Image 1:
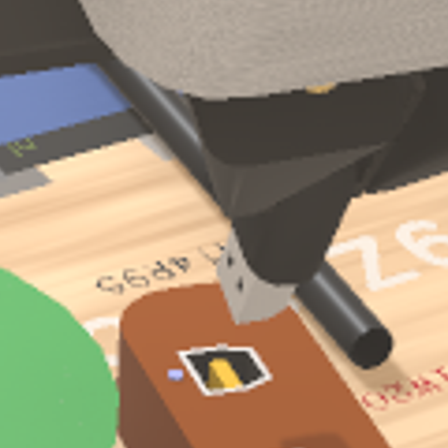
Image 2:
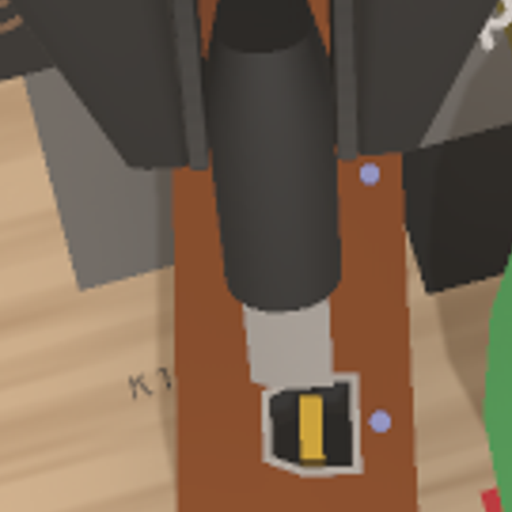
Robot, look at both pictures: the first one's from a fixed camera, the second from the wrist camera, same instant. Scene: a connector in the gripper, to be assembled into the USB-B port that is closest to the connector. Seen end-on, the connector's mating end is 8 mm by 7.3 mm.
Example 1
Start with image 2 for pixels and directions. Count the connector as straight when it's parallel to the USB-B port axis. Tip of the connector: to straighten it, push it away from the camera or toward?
Away

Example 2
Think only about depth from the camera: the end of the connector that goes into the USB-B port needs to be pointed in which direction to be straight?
Away from the camera

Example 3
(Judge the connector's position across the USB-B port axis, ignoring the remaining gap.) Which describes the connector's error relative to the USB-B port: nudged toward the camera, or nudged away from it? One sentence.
It's nudged away from the camera.

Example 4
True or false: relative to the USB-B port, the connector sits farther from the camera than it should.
True

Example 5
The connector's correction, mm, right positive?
1.4 mm
